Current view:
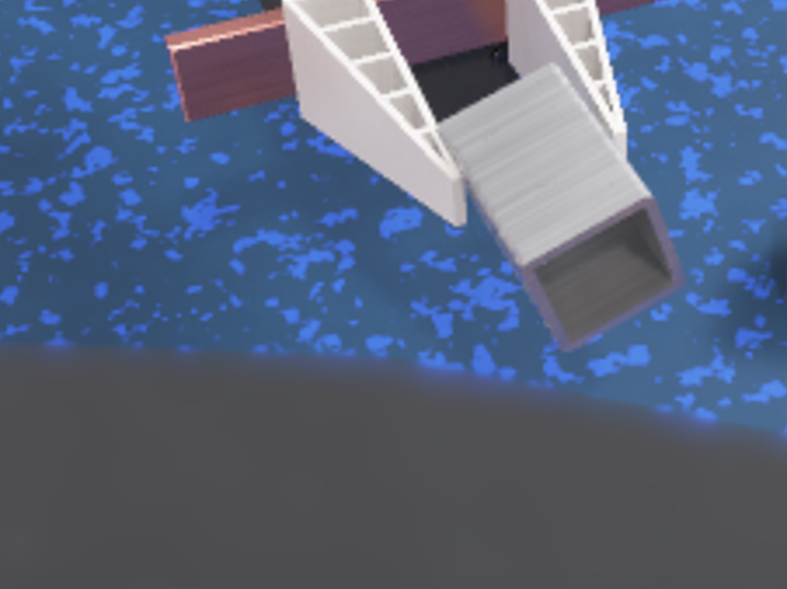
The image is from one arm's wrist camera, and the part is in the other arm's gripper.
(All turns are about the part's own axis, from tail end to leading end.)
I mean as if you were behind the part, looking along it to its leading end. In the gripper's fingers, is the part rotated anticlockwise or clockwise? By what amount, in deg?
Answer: clockwise, 17°
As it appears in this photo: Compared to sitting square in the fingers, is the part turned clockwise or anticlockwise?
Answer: anticlockwise
